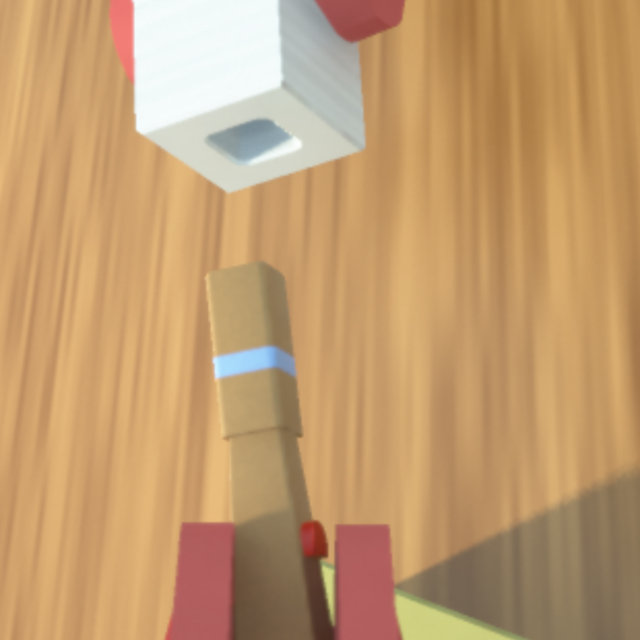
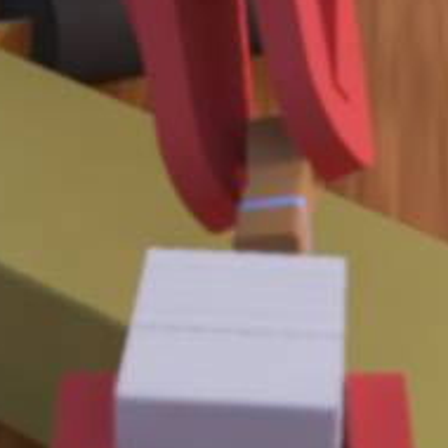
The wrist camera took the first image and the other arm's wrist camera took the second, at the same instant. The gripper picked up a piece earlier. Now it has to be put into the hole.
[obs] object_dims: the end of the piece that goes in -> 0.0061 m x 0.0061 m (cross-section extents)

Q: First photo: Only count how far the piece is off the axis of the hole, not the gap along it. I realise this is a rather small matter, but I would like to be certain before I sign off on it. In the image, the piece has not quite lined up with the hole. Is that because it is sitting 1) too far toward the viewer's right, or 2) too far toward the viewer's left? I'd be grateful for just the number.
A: 2
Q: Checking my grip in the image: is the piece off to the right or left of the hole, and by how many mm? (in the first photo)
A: Left, 1 mm
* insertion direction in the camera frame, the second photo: [-0.09, 0.42, -0.90]
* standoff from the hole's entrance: 14 mm
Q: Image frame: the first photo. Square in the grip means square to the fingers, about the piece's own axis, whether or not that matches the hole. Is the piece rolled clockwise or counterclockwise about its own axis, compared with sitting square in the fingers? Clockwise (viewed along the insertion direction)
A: counterclockwise
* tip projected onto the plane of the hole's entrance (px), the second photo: (262, 338)
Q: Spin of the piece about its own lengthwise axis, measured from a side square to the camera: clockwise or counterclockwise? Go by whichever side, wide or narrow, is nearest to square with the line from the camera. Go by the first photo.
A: counterclockwise
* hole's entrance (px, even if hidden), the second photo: (244, 337)
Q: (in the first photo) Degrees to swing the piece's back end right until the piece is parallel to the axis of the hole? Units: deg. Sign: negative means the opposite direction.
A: -4
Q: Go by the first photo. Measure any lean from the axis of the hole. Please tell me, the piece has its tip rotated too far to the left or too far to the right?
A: Too far to the left.
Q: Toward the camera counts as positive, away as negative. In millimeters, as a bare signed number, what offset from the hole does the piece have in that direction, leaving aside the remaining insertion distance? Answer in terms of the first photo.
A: -1
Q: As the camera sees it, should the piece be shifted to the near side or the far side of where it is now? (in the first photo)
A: the near side
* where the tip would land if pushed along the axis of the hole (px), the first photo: (239, 146)
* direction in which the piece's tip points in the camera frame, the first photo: [-0.10, -0.96, 0.26]
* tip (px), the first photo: (245, 274)
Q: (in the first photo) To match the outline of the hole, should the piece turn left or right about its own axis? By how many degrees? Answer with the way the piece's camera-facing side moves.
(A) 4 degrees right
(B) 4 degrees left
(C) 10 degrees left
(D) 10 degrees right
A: C
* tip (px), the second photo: (269, 265)
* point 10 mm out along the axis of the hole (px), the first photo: (257, 236)
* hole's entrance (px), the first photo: (252, 142)
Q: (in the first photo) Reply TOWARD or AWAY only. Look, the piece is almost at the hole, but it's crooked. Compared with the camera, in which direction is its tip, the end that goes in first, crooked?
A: TOWARD
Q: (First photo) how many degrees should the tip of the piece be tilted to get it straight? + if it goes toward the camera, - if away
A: -7°
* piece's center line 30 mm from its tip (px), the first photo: (279, 592)
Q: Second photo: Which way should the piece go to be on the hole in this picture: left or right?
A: left
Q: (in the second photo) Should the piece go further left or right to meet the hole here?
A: left
